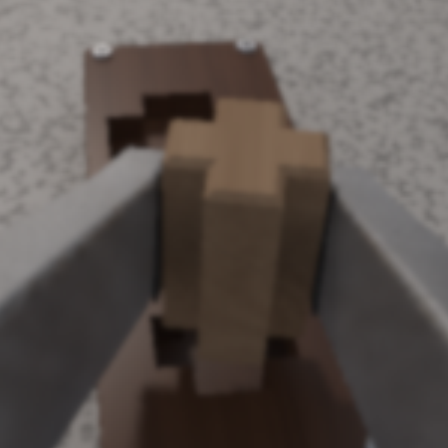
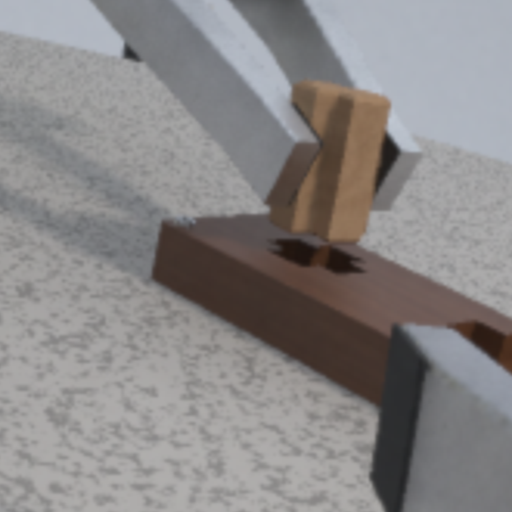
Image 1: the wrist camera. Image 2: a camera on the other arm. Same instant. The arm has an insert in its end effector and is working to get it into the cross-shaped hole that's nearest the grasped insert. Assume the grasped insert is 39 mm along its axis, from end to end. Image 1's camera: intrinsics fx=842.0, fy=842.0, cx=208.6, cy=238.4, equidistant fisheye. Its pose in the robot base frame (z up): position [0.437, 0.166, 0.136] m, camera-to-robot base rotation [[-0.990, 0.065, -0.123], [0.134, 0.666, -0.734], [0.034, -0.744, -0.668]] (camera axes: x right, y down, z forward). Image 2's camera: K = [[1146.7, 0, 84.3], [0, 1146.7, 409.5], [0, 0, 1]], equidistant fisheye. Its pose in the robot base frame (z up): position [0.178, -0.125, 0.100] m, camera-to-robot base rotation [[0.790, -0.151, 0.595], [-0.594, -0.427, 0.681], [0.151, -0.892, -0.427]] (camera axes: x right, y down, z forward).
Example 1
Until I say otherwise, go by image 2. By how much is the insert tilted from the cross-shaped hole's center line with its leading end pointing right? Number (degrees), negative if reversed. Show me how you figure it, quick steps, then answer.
Leading end at (316,230)
30 mm back along its center line: (337,122)
If it were straight, that would be at (340,123)
The difference has a component of 3.4 px left
At about 3.8 px/mm, that's 3.4 / 3.8 = 0.9 mm
Its upper end leans asin(0.9 / 30) = 2° that way, so its leading end points right
Answer: 2
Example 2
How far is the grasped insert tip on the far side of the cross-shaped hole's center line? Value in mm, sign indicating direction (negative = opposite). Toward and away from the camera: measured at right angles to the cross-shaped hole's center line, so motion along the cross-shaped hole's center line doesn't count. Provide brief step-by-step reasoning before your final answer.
Image 2: leading end at (316,230), cross-shaped hole at (317,255)
Image 1: leading end at (234,312), cross-shaped hole at (223,335)
Let g be the gap along the axis, d the offset away from image 2's camera, and s the offset to the right in image 2
s ≈ -1.6 mm
In image 2 it looks 6.6 mm out along the axis: 0.96 g + 0.27 d = 6.6
In image 1 it looks 4.3 mm out along the axis: 0.66 g - 0.57 d + 0.48 s = 4.3
Solving: g = 7.1 mm, d = -0.7 mm
Answer: -0.7
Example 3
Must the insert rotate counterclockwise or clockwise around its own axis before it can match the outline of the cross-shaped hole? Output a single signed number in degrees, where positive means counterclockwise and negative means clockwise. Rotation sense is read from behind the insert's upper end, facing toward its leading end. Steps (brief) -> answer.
Across its leading end, its midline runs from (282,229) to (348,231)
Matched to the cross-shaped hole, that would run from (288,232) to (342,229)
So it's rolled about 13° clockwise
Answer: 13
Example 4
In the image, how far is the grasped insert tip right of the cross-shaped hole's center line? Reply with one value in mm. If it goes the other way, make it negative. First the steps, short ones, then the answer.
Leading end at (316,230), cross-shaped hole at (317,255)
Gap along the axis ≈ 7.0 mm
Pushed straight in, it lands at (311,255)
Its miss has a component of 6.0 px left
Scale that way ≈ 3.68 px/mm
Offset = 6.0 / 3.68 = 1.6 mm
Answer: -1.6
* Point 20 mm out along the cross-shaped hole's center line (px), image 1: (228,258)
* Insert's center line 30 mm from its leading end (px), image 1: (245,188)
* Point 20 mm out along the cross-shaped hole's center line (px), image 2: (332,185)
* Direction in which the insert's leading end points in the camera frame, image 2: [-0.13, 0.91, 0.39]
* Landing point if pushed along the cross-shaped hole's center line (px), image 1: (232,338)
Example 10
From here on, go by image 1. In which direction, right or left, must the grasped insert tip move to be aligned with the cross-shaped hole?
Left
